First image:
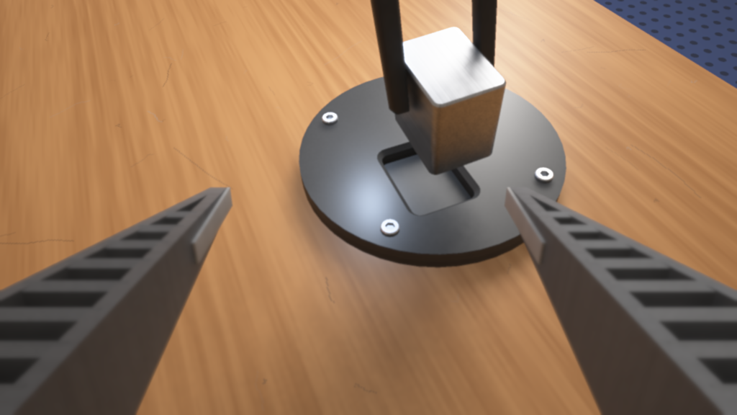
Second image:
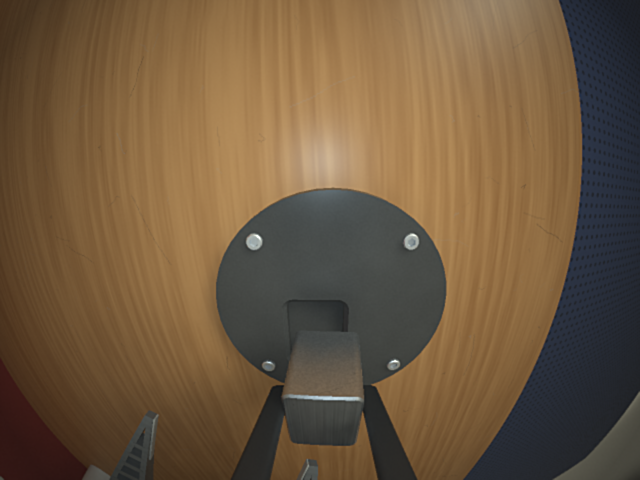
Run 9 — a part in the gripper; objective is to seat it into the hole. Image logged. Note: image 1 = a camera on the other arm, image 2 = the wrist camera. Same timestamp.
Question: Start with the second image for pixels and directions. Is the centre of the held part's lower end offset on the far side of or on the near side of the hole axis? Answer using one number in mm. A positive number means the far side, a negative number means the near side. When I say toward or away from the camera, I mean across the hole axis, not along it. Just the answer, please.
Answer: 0.2
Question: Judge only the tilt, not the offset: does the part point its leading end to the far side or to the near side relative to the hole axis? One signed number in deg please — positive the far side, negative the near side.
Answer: -4
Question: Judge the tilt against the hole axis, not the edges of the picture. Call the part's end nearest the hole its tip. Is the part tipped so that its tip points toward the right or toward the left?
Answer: Its tip points toward the right.
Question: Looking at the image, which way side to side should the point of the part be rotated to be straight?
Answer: Left
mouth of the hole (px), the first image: [426, 172]
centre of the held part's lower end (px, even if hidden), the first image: [441, 135]
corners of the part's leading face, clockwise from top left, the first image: [395, 117], [449, 99], [492, 154], [432, 176]
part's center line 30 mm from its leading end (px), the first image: [446, 69]
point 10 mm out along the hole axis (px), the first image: [428, 154]
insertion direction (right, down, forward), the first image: [0.04, 0.65, 0.76]
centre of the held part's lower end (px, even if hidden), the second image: [326, 360]
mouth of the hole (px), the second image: [315, 335]
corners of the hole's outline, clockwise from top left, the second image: [285, 303], [344, 303], [342, 361], [290, 361]
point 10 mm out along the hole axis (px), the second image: [315, 348]
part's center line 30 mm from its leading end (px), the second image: [323, 420]
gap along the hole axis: 17.6 mm
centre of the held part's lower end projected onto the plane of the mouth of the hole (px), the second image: [326, 335]
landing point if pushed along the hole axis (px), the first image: [438, 169]
